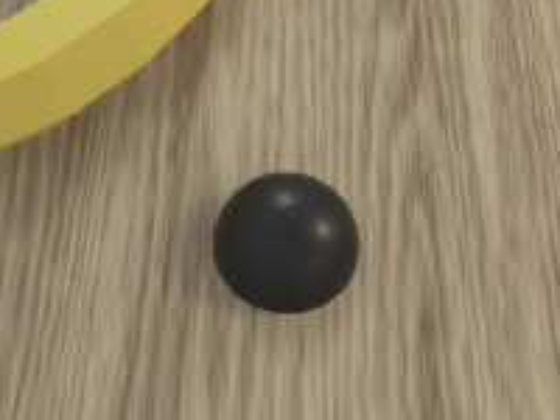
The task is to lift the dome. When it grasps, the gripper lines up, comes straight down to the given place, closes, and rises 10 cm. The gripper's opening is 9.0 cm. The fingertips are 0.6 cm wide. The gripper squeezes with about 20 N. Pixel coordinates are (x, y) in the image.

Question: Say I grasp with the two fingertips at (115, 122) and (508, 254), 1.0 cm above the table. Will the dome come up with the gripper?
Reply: No
